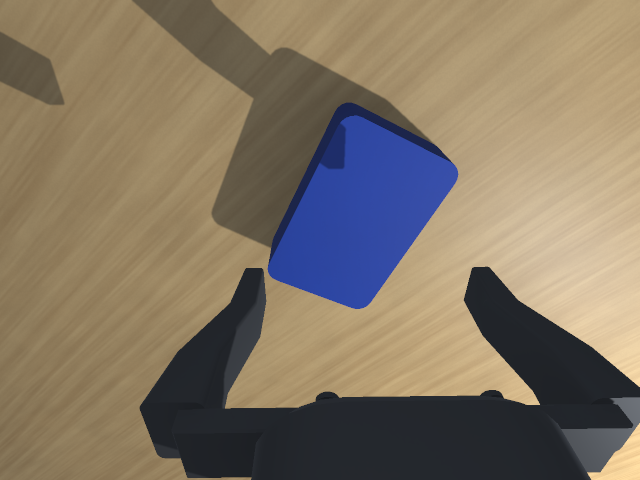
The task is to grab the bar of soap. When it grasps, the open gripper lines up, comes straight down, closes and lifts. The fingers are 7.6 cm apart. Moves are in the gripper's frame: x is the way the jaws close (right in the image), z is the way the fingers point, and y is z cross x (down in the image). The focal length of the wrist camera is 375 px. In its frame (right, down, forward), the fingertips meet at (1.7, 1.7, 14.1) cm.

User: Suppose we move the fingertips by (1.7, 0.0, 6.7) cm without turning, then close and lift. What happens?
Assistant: A finger hits the bar of soap on the way in.

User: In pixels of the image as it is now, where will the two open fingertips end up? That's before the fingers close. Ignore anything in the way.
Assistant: (311, 207) and (454, 207)
